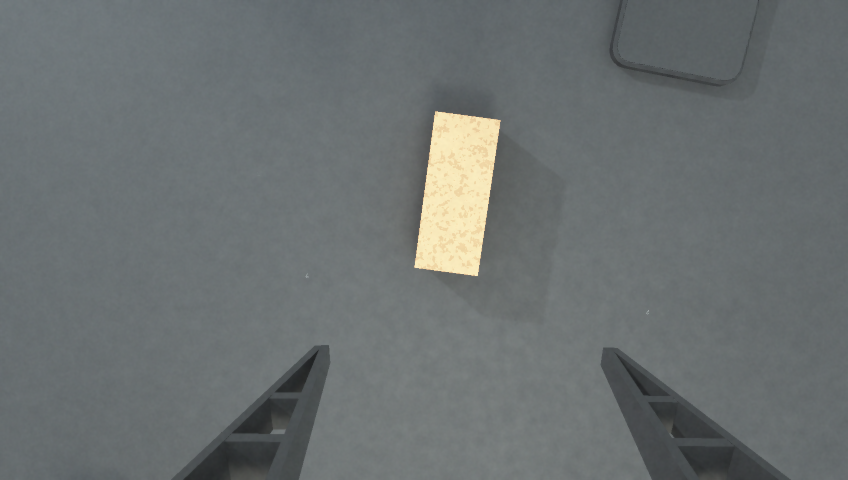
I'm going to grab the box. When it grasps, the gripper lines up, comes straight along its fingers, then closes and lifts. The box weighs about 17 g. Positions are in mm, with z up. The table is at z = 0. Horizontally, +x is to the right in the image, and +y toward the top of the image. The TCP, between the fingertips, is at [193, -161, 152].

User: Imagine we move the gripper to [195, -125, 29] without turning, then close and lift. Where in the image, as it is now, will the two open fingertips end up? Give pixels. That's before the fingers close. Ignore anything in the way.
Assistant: [379, 204] and [530, 205]

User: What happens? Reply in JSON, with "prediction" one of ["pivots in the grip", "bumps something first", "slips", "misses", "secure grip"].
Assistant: {"prediction": "misses"}

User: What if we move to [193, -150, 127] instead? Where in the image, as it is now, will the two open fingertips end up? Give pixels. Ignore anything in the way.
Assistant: [343, 296] and [578, 298]
